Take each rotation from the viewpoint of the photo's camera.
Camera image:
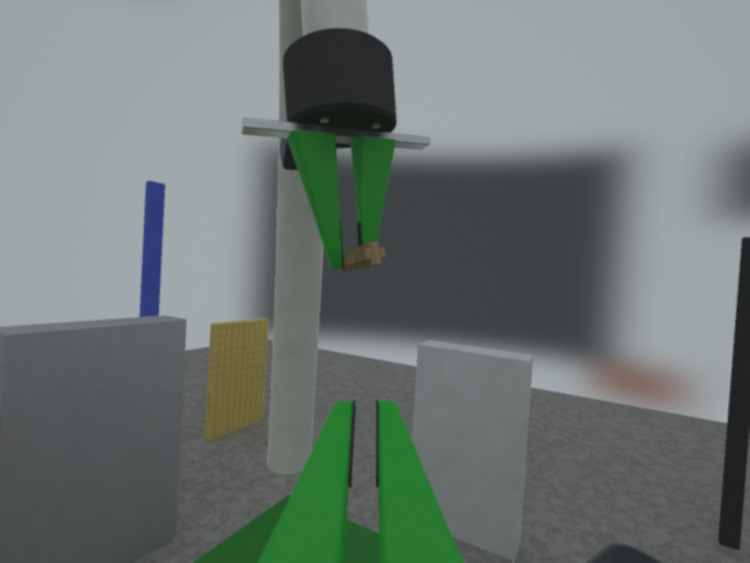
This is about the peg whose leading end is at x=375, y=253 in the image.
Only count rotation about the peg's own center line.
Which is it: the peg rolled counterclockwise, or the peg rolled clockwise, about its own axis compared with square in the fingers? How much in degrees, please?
Counterclockwise, 5 deg
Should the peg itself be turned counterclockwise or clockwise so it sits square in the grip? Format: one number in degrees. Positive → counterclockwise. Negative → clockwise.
-5
